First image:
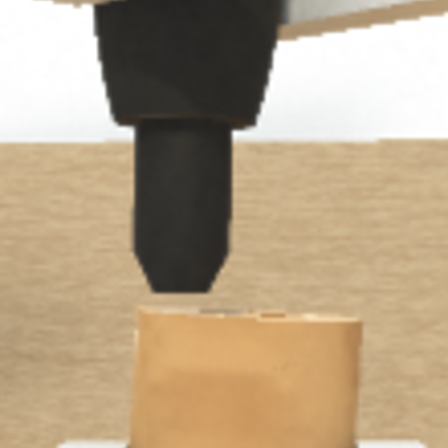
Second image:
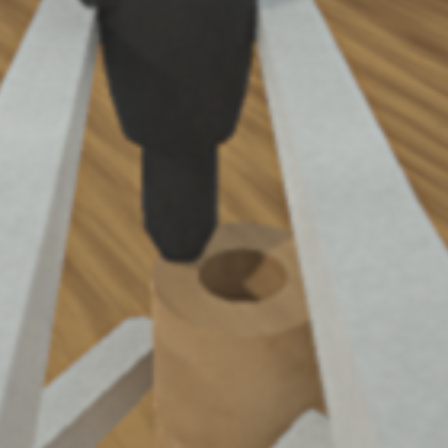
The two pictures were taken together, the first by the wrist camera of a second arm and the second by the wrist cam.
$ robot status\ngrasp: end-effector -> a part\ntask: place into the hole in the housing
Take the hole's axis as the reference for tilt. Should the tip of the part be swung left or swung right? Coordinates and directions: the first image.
It should be swung left.

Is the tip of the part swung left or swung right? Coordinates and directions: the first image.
It's swung right.

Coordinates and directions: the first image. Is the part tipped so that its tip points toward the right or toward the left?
Its tip points toward the right.

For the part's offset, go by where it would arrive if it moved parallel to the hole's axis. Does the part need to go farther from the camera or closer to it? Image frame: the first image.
Farther from the camera, by 3 mm.

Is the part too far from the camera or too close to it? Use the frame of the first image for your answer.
Too close to the camera, by 3 mm.

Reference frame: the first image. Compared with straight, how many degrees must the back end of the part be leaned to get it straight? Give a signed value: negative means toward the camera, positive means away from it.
-2°

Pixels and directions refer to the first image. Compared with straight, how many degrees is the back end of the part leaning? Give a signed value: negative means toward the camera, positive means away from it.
+2°

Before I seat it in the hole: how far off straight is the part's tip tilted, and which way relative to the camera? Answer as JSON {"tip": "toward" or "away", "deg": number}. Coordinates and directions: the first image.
{"tip": "toward", "deg": 2}

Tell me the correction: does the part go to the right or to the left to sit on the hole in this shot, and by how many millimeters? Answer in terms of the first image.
To the right, 7 millimeters
